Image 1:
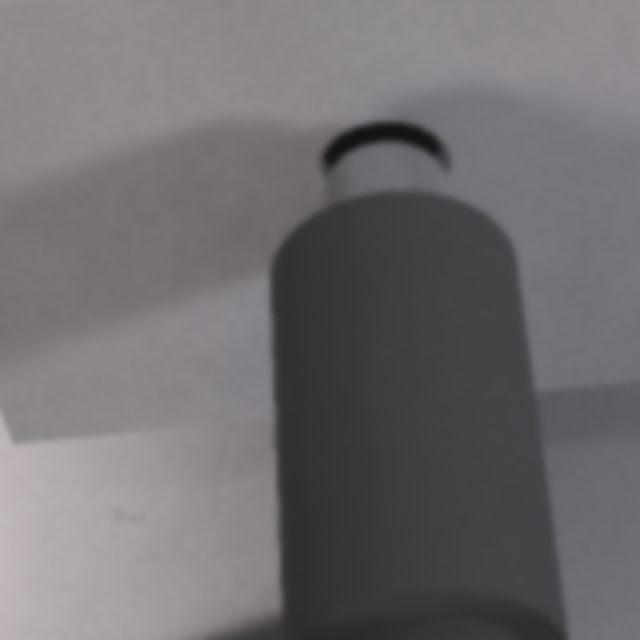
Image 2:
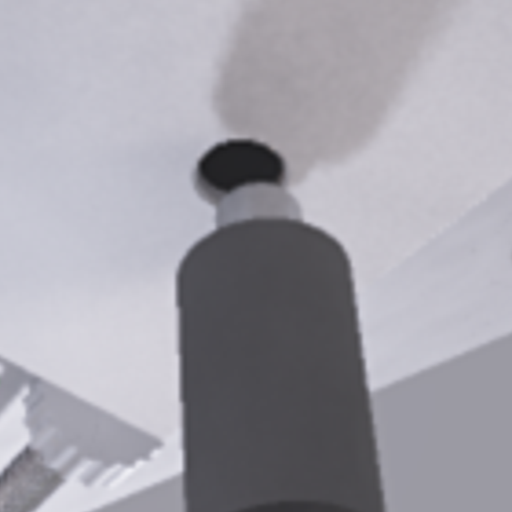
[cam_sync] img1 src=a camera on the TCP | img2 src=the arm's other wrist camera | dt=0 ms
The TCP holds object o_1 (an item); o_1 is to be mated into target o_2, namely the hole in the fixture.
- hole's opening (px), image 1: [382, 166]
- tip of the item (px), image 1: [385, 185]
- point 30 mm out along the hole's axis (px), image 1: [412, 475]
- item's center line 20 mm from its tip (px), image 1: [402, 378]
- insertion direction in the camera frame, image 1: [-0.05, -0.83, 0.56]
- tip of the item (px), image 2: [258, 213]
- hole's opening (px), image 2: [240, 176]
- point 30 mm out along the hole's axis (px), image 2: [238, 375]
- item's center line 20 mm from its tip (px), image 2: [270, 350]
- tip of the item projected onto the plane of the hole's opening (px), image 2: [258, 188]
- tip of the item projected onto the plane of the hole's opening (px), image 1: [381, 145]
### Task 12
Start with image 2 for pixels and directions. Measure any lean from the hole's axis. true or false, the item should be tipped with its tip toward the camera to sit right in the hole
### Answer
false
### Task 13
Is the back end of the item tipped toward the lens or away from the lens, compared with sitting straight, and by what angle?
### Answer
Away from the lens, 3°
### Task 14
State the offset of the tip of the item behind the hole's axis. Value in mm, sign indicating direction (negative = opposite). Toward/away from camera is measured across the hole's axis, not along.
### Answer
1.8
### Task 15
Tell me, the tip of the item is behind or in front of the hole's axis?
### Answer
behind
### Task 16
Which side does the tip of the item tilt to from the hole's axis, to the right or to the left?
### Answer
left
